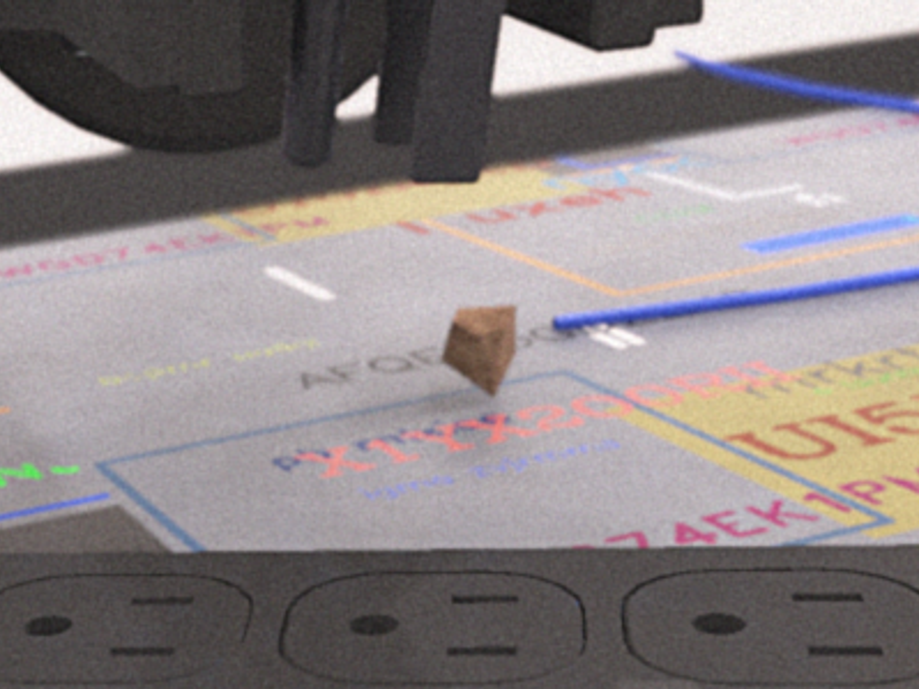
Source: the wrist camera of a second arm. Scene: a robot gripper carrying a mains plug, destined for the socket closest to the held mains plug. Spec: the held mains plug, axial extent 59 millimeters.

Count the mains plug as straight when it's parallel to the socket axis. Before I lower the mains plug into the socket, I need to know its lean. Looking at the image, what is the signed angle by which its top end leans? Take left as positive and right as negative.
-8°
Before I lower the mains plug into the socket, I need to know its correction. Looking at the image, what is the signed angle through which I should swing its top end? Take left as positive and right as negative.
8°
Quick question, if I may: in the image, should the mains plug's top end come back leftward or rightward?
It should come back 8° leftward.
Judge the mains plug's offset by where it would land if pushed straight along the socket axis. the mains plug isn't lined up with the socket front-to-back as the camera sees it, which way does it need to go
forward, toward the camera
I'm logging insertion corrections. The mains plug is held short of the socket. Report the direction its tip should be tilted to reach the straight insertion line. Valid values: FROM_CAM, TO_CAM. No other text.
TO_CAM
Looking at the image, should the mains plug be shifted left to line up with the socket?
No
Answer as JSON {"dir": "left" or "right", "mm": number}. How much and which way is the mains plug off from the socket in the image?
{"dir": "left", "mm": 5.5}
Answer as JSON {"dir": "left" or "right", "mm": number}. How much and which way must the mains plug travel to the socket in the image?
{"dir": "right", "mm": 5.5}
